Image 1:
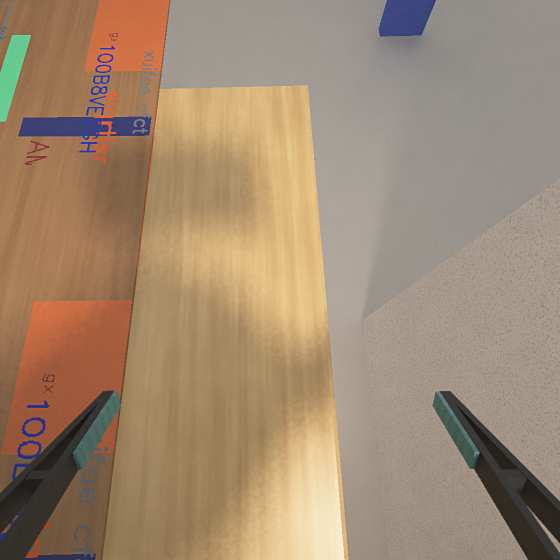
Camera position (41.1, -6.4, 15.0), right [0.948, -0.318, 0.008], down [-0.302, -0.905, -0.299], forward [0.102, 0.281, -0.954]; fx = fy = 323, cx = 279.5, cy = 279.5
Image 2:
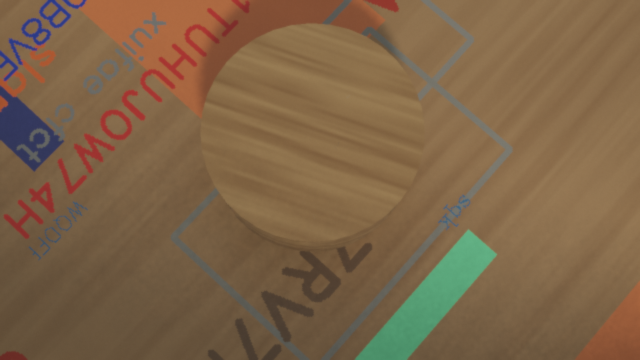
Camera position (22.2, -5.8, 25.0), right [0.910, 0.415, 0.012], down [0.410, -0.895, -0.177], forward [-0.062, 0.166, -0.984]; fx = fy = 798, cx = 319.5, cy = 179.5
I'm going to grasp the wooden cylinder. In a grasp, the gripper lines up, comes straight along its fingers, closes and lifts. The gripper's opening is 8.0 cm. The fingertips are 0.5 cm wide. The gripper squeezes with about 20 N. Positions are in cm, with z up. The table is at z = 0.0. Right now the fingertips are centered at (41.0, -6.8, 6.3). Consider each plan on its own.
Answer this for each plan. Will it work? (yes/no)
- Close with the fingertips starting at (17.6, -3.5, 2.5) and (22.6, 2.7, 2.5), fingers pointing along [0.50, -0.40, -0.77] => yes
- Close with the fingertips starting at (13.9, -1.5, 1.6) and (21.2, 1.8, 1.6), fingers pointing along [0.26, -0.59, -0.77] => no
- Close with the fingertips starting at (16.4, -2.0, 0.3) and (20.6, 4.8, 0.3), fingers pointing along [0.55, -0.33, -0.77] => no
